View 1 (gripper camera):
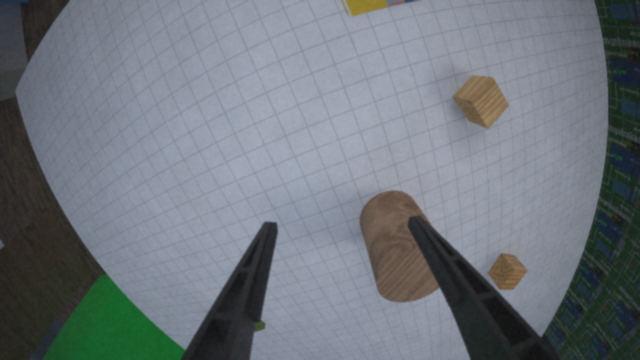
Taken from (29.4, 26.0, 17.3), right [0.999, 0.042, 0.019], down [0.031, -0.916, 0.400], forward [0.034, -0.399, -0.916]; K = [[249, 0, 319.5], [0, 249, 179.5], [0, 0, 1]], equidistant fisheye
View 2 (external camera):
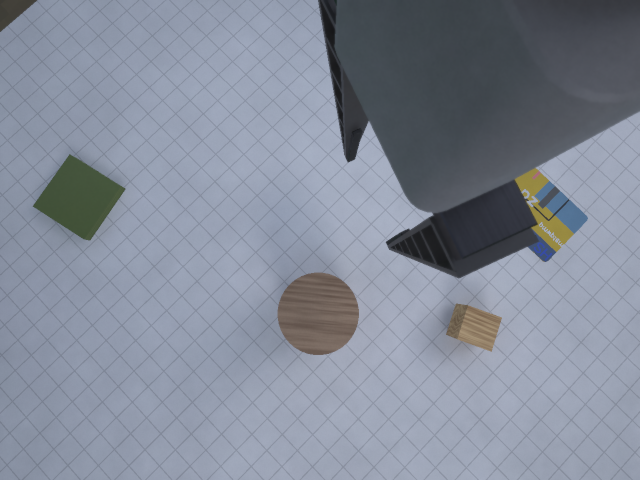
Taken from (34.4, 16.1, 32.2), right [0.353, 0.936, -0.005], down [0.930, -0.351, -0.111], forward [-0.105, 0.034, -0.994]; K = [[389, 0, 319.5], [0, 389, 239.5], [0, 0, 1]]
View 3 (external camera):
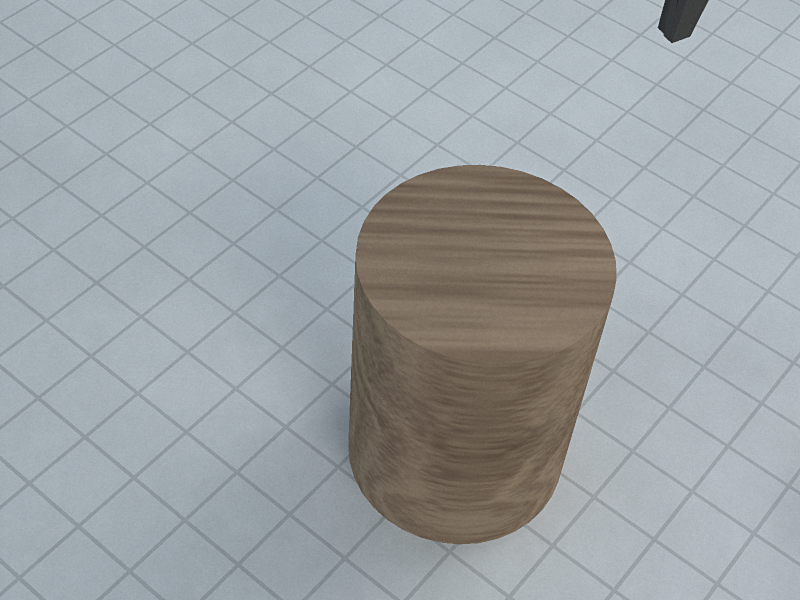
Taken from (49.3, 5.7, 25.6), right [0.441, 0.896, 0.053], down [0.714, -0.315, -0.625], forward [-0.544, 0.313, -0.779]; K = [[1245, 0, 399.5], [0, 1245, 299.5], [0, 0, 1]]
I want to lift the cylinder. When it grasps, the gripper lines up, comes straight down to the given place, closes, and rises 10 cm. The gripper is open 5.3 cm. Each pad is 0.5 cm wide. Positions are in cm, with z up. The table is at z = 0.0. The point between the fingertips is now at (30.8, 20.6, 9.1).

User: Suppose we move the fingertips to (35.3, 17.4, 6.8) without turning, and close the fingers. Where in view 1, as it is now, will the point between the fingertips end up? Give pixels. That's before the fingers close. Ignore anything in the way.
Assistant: (412, 247)

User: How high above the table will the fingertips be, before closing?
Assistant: 6.8 cm

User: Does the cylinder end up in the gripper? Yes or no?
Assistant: No
